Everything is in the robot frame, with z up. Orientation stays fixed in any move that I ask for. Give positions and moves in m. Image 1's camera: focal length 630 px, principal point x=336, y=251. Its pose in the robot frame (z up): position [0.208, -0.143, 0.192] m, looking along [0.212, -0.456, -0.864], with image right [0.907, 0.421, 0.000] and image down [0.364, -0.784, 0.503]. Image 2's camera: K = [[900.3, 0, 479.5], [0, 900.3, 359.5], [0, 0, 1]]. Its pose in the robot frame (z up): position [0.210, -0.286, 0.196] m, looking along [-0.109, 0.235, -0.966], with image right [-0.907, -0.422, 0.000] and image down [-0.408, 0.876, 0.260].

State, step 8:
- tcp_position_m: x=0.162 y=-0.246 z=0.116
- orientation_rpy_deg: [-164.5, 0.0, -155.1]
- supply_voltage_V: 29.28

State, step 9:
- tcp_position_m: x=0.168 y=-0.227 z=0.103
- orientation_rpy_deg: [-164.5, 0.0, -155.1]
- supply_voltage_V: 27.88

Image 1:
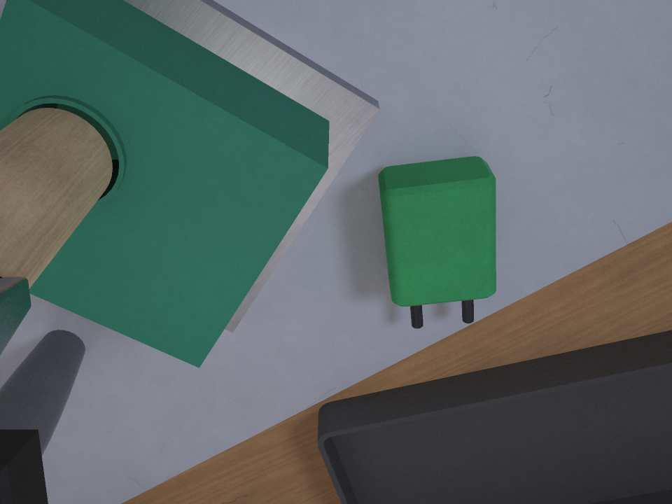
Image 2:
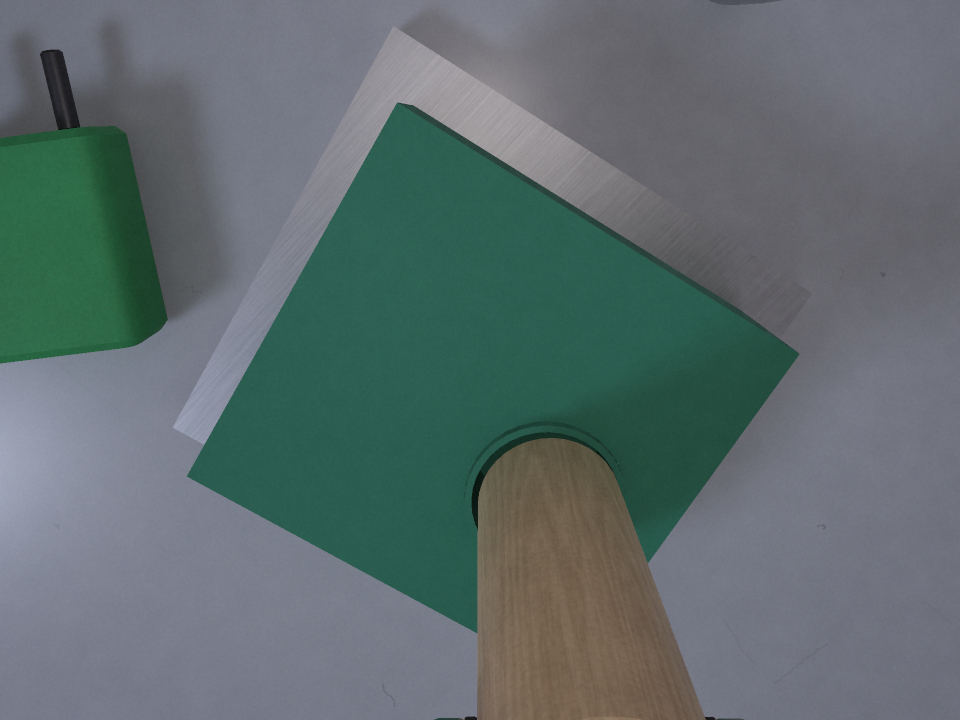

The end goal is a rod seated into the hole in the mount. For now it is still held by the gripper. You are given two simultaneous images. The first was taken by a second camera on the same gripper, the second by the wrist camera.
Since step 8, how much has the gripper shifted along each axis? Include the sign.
x=0.006 y=0.019 z=-0.013
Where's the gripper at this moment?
x=0.168 y=-0.227 z=0.103
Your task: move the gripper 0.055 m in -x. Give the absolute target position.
x=0.113 y=-0.227 z=0.103
